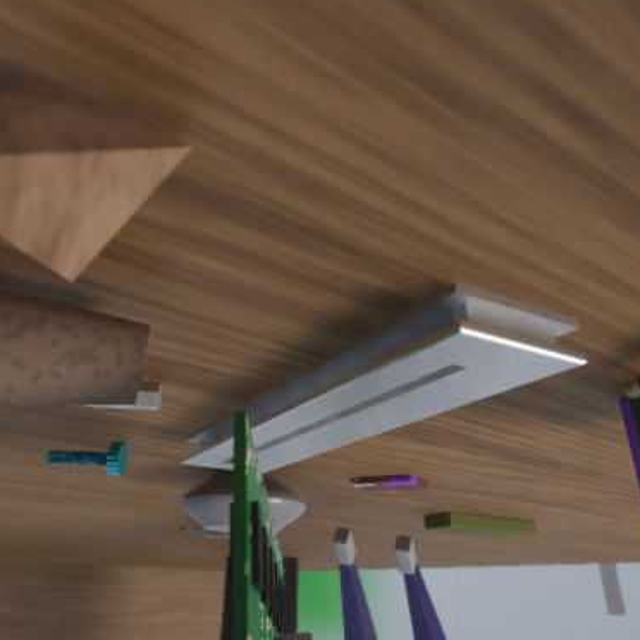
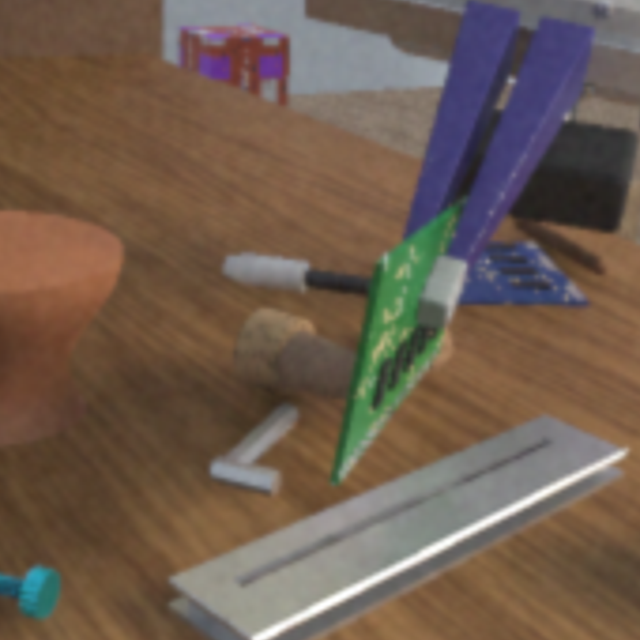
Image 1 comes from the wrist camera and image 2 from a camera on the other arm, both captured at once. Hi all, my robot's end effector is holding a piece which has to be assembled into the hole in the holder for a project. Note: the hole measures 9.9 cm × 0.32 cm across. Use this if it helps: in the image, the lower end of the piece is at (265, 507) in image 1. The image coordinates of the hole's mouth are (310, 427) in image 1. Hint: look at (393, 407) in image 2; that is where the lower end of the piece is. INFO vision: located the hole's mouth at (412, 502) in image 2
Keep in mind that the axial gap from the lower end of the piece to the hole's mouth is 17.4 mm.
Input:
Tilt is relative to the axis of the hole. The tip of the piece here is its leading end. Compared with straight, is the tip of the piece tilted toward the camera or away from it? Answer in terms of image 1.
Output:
The tip is tilted 7° away from the camera.

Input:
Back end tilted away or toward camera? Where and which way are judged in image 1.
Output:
toward

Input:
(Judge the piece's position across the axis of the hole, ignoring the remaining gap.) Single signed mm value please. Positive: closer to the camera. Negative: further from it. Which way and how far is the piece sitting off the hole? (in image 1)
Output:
8.6

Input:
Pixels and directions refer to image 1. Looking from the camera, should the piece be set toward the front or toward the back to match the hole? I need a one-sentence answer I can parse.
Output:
It should be set toward the back.

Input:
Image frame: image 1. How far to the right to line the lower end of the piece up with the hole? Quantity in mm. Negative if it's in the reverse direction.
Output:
8.4

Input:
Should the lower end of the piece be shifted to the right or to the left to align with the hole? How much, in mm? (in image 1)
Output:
right, 8.4 mm

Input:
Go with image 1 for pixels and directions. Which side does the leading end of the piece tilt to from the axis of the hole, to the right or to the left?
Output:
left

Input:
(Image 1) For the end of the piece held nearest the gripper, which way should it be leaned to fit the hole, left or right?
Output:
left

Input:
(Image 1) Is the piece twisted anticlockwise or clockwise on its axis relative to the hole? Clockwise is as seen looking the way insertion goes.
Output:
anticlockwise
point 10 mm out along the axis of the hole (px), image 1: (308, 476)
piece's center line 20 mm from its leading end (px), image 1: (269, 630)
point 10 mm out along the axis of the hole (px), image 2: (416, 462)
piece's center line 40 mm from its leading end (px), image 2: (434, 230)
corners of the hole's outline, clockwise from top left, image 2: (235, 577), (540, 438), (550, 443), (246, 585)
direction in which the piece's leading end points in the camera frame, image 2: [-0.20, 0.90, 0.38]
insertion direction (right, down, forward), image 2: [-0.08, 0.88, 0.47]
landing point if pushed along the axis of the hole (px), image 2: (387, 477)
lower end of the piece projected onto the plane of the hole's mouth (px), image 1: (271, 416)
